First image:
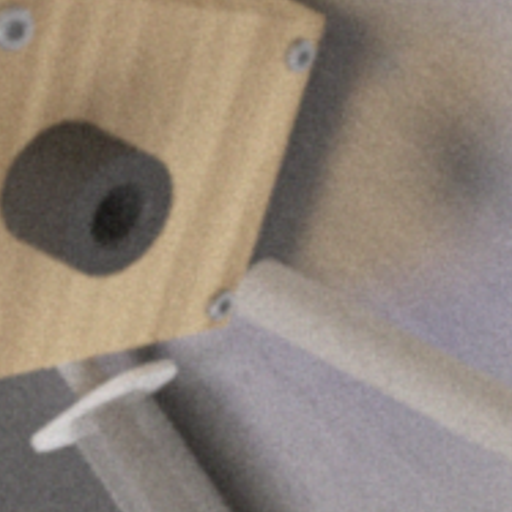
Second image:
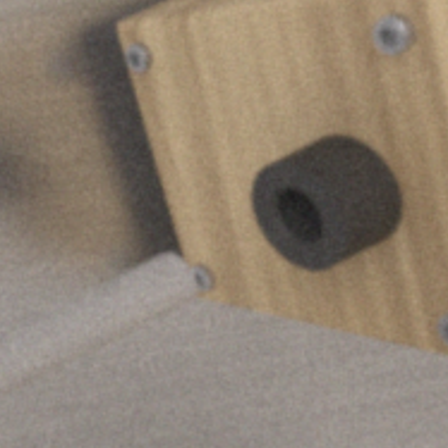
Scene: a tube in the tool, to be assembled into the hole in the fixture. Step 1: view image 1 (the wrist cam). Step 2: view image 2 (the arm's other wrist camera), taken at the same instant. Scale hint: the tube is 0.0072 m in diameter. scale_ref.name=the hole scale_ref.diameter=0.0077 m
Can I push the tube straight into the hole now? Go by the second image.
Yes. It's lined up and straight, so slide it straight in.
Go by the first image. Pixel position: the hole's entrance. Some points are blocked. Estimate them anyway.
(121, 216)
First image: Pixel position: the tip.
(257, 287)
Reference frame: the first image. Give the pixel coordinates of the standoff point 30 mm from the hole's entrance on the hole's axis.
(344, 333)
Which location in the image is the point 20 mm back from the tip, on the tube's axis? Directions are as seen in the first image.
(407, 368)
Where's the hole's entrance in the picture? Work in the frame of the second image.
(296, 217)
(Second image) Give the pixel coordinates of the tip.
(177, 277)
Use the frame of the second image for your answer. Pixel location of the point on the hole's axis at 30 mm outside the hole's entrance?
(100, 314)
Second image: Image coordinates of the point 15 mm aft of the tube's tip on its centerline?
(78, 326)
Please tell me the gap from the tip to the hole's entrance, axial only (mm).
18.5
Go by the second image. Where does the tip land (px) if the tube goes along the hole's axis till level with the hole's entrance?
(297, 217)
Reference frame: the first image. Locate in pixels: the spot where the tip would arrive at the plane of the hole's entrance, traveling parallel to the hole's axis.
(120, 215)
